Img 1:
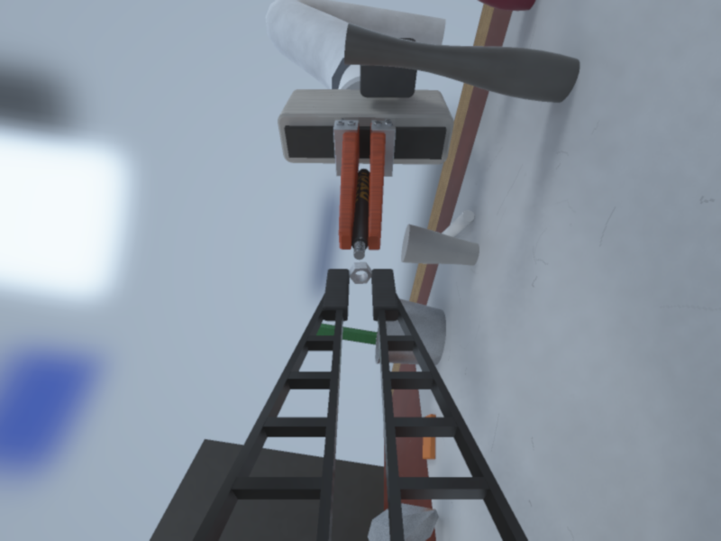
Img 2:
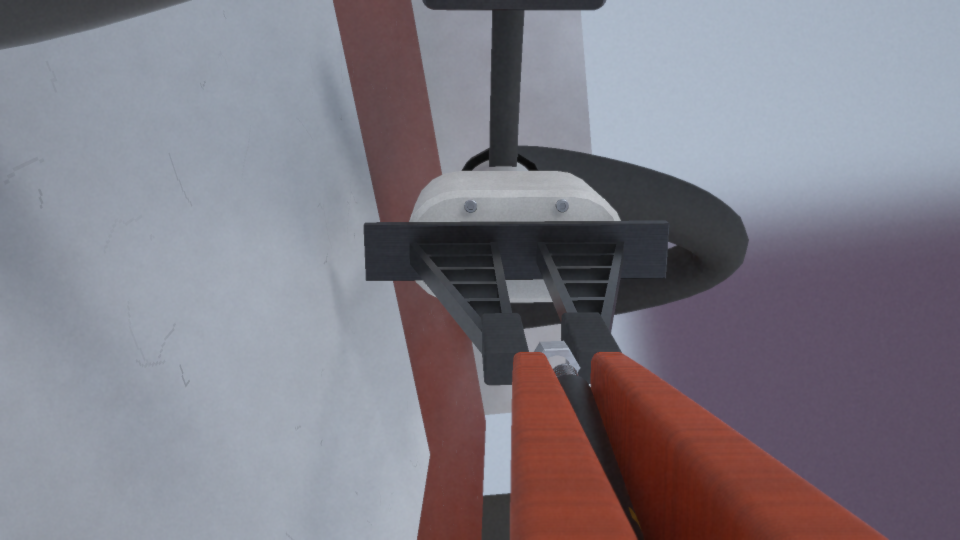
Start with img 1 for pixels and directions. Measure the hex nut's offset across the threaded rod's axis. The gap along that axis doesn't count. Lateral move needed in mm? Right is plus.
-1 mm
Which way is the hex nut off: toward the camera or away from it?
Away from the camera, 2 mm.
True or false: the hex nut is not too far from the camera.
False
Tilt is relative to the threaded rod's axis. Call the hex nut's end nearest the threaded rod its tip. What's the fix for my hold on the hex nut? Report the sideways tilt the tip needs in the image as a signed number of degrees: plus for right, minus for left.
7°
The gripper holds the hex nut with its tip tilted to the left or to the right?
The tip is tilted to the left.
